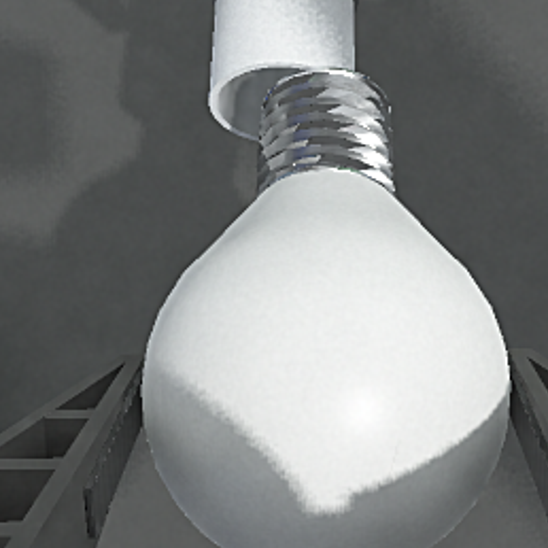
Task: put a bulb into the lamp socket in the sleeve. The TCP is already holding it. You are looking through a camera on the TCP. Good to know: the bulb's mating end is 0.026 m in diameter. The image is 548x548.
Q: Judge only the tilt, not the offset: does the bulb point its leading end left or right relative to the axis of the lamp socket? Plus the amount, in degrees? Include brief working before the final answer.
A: Leading end at (325, 110)
50 mm back along its center line: (326, 333)
If it were straight, that would be at (326, 353)
The difference has a component of 1.2 px left
At about 5.96 px/mm, that's 1.2 / 5.96 = 0.2 mm
Its tail end leans asin(0.2 / 50) = 0° that way
Answer: 0°
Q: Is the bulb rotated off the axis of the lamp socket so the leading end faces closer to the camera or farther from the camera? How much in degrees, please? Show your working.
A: Leading end at (325, 110)
50 mm back along its center line: (326, 333)
If it were straight, that would be at (326, 353)
The difference has a component of 16.3 px closer to the camera
At about 2.01 px/mm, that's 16.3 / 2.01 = 8.1 mm
Its tail end leans asin(8.1 / 50) = 9° that way, so its leading end points farther from the camera
Answer: Farther, 9°
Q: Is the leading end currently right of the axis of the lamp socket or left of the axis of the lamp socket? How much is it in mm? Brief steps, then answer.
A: Leading end at (325, 110), lamp socket at (282, 106)
Gap along the axis ≈ 4.1 mm
Pushed straight in, it lands at (325, 92)
Its miss has a component of 42.9 px right
Scale that way ≈ 4.97 px/mm
Offset = 42.9 / 4.97 = 8.6 mm
Answer: Right, 8.6 mm
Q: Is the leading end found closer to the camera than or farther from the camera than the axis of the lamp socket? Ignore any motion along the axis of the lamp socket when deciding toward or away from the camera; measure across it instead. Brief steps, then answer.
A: Leading end at (325, 110), lamp socket at (282, 106)
Gap along the axis ≈ 4.1 mm
Pushed straight in, it lands at (325, 92)
Its miss has a component of 13.7 px closer to the camera
Scale that way ≈ 2.82 px/mm
Offset = 13.7 / 2.82 = 4.9 mm
Answer: Closer
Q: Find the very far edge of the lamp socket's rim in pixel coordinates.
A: (283, 140)
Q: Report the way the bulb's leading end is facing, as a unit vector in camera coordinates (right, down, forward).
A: [-0.01, -0.79, 0.61]
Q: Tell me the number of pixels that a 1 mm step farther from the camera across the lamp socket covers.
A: 2.8
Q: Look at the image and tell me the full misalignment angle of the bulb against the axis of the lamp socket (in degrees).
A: 9°
